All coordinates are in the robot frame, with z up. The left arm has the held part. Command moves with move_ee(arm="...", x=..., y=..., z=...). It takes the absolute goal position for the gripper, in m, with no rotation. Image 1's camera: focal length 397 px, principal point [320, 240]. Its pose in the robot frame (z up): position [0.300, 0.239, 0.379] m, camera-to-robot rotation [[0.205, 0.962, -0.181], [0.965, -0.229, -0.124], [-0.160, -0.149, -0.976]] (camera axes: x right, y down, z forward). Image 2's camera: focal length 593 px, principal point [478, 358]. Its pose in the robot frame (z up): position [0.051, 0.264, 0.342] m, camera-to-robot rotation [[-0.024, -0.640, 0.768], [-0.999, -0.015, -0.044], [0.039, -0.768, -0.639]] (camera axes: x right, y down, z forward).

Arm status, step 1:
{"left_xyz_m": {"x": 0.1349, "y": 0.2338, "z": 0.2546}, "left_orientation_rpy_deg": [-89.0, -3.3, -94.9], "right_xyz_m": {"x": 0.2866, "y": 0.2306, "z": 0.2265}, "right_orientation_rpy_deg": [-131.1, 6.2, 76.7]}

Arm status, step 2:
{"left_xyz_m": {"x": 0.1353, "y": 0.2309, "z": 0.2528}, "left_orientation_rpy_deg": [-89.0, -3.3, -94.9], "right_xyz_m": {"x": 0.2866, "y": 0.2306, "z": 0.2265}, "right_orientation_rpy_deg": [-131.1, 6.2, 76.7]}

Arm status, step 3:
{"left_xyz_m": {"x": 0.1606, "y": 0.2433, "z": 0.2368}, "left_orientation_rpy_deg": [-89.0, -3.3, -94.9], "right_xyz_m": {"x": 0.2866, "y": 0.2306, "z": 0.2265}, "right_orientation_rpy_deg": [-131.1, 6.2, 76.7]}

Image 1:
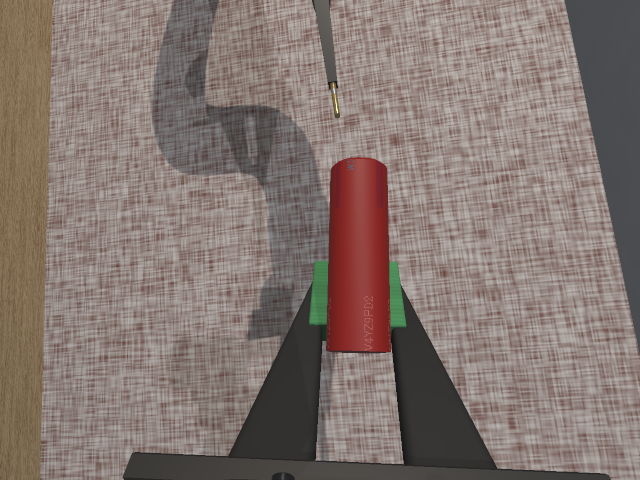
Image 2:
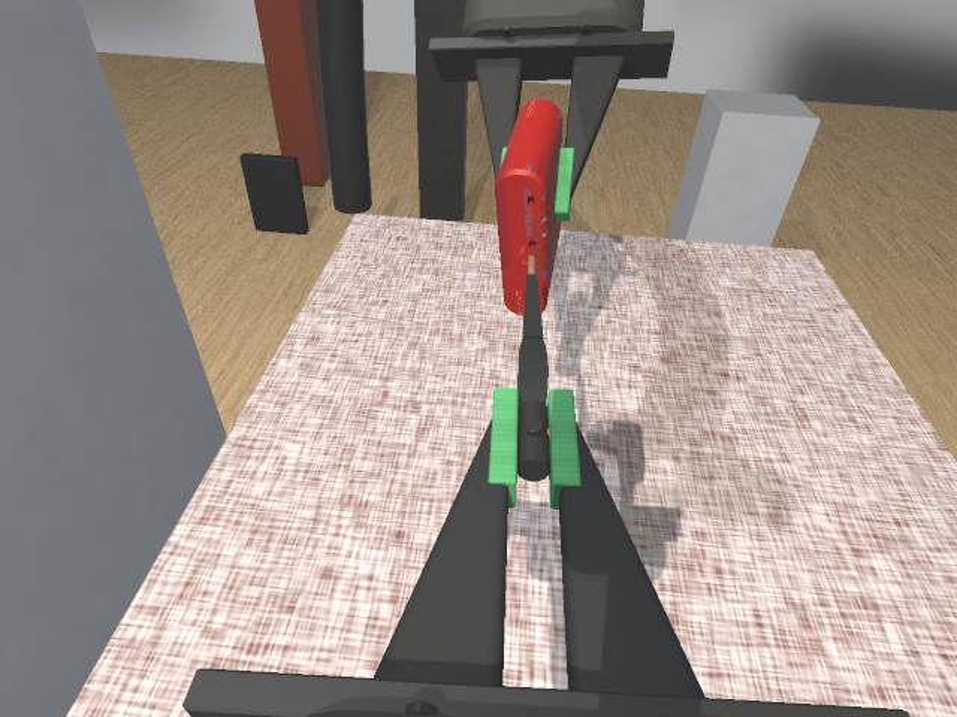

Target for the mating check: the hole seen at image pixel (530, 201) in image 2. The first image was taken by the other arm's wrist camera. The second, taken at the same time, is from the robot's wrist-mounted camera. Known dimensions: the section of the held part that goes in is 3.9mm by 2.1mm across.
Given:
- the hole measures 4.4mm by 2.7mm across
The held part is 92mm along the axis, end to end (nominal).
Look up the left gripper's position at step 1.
{"x": 0.1349, "y": 0.2338, "z": 0.2546}
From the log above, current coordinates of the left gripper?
{"x": 0.1606, "y": 0.2433, "z": 0.2368}
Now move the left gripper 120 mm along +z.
move_ee(arm="left", x=0.1606, y=0.2433, z=0.3568)
